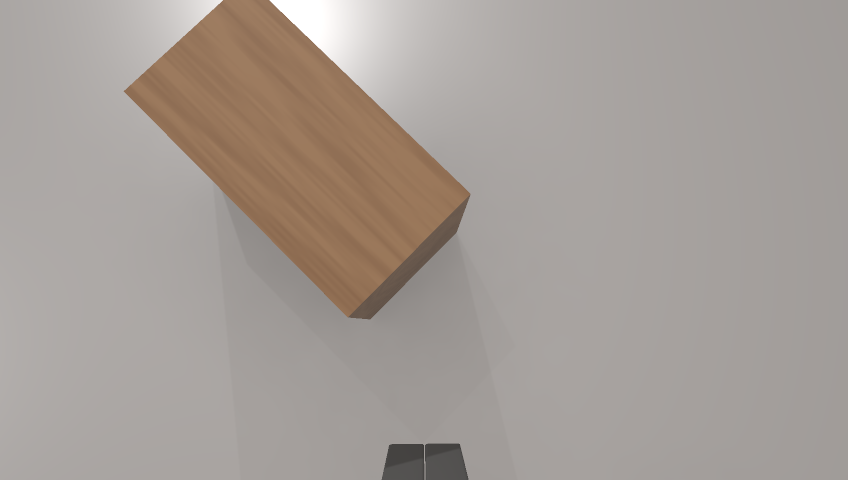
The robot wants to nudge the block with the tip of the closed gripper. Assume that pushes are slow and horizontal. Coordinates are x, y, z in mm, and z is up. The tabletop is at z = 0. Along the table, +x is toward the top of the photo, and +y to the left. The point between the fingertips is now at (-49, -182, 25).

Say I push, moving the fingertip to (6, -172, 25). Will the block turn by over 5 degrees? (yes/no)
yes
